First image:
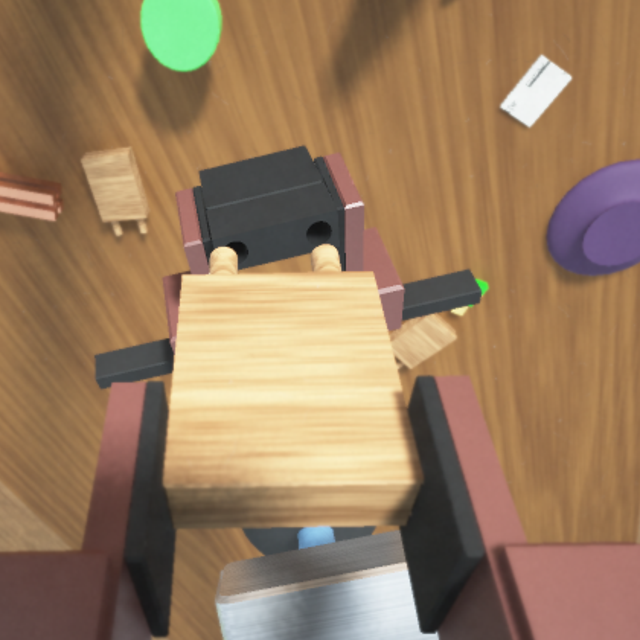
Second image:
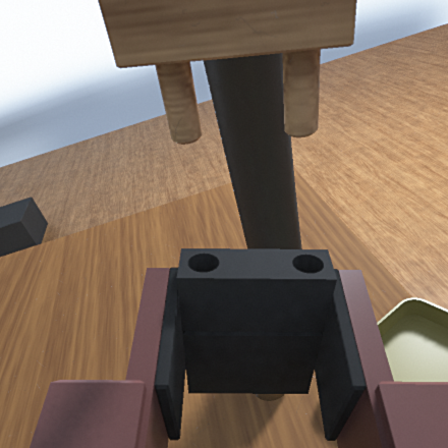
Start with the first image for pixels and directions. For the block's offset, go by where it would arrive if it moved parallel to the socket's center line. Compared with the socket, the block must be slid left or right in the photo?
Right
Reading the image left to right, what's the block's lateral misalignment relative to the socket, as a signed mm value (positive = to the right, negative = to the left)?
-2 mm
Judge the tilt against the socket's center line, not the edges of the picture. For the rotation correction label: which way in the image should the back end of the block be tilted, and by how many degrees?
Right, 8°
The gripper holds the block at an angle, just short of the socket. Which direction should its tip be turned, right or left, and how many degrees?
Left, 8 degrees
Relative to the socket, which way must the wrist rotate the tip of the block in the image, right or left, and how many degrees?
Left, 8 degrees
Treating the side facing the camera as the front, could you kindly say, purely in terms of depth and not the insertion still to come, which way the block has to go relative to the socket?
Toward the back
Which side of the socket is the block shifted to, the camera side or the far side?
The camera side, 10 mm.
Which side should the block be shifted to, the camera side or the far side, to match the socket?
The far side, 10 mm.
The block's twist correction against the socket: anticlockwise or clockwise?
The twist correction is anticlockwise.
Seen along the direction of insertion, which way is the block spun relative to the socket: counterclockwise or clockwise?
It's spun clockwise.
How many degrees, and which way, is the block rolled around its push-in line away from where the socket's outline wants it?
9° clockwise.
